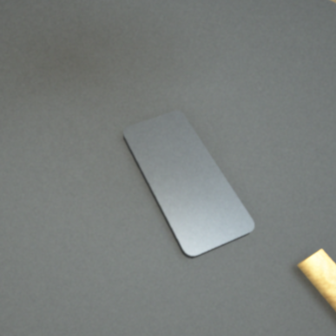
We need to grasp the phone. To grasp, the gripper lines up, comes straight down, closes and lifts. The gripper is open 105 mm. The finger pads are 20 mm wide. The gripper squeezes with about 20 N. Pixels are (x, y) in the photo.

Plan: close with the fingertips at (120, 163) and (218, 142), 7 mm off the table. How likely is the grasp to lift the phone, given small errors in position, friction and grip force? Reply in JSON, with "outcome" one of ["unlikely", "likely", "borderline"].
{"outcome": "borderline"}
